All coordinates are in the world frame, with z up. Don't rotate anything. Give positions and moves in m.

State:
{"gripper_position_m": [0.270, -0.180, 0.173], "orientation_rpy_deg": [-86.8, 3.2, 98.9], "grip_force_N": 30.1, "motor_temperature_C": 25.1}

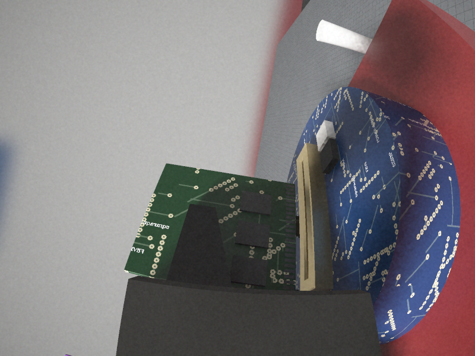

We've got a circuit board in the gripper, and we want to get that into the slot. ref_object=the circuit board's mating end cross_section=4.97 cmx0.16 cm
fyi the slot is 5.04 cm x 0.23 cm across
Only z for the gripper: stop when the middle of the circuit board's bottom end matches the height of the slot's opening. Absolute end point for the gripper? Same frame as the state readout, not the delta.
[0.270, -0.180, 0.170]
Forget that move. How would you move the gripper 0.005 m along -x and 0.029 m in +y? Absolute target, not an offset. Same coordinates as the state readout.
[0.265, -0.151, 0.173]
